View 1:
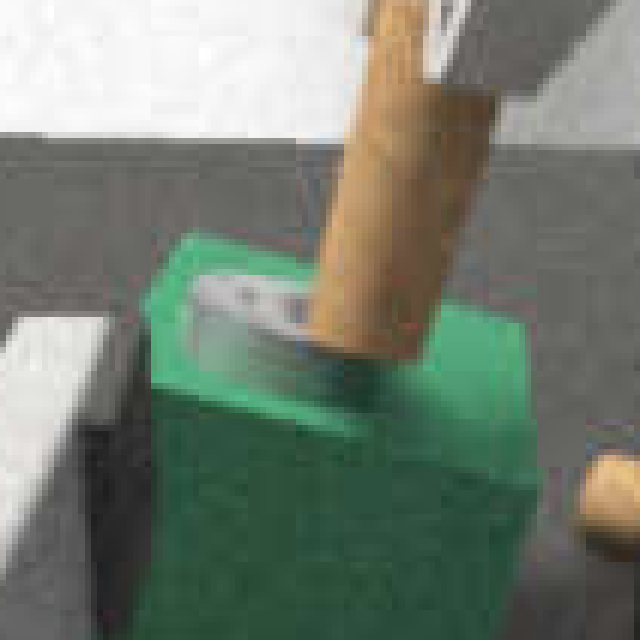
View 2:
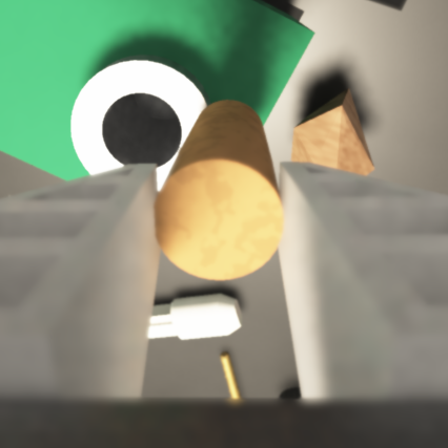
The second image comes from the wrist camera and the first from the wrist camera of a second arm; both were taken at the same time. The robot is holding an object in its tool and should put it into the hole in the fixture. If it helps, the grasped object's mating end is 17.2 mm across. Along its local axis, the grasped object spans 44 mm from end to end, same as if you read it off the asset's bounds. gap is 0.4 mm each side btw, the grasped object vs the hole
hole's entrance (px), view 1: (304, 310)
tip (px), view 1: (362, 344)
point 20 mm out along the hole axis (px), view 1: (343, 170)
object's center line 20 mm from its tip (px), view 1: (404, 196)
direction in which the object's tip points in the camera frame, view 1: [-0.26, 0.94, 0.23]
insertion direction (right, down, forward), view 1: [-0.27, 0.92, 0.27]
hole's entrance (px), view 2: (141, 132)
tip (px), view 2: (228, 135)
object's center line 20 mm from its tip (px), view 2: (224, 165)
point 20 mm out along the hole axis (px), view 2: (126, 162)
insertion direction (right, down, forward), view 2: [0.04, -0.35, 0.94]
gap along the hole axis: 1.7 mm
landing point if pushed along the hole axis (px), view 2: (228, 133)
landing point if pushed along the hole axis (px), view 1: (359, 356)

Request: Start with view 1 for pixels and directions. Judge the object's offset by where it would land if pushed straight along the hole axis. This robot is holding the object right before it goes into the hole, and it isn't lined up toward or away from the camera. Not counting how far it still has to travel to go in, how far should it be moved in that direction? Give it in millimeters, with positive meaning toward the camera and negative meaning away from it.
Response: -16.9 mm

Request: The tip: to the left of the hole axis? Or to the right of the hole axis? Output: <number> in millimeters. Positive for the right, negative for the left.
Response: +8.6

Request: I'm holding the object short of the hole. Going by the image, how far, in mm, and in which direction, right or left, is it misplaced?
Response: 8.6 mm, right

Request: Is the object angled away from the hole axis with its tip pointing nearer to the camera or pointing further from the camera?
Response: nearer

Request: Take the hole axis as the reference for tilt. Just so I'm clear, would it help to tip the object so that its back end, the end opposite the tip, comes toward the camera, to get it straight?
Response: Yes
